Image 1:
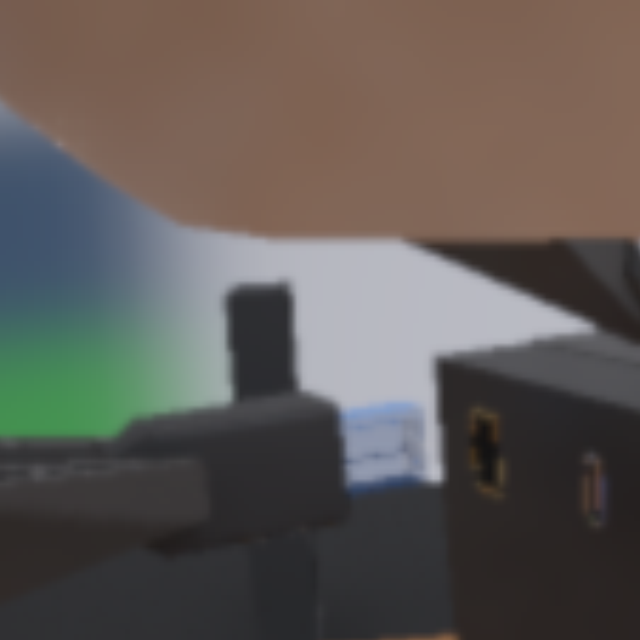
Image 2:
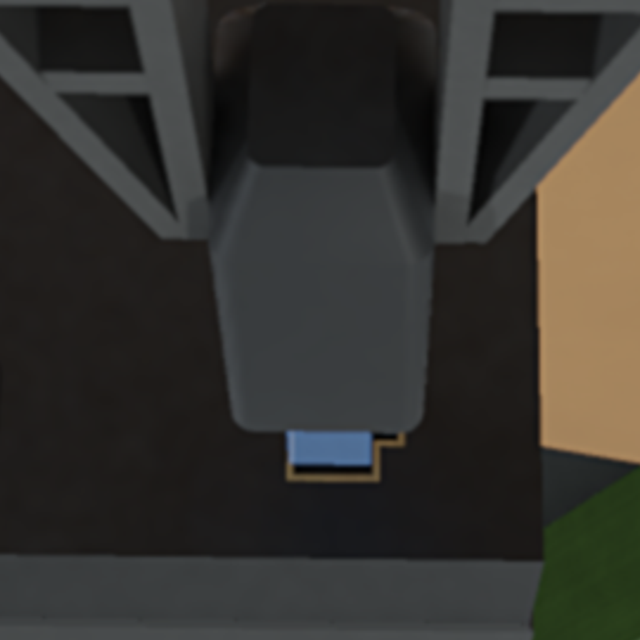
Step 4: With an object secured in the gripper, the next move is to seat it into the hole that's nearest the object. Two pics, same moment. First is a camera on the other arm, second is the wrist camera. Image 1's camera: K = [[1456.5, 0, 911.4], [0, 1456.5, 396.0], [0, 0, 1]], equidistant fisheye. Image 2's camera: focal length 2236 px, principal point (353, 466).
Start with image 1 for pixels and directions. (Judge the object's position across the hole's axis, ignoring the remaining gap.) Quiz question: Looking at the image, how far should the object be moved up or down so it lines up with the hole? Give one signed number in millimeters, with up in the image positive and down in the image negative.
-3.9 mm
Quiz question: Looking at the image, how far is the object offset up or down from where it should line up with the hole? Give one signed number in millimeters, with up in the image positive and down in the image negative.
+3.9 mm
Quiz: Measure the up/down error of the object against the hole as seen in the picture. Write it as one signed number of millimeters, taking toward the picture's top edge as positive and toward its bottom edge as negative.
+3.9 mm
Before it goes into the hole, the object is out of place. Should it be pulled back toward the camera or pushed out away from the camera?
Pushed out
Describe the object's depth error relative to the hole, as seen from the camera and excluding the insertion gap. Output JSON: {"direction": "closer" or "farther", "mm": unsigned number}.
{"direction": "closer", "mm": 1.0}
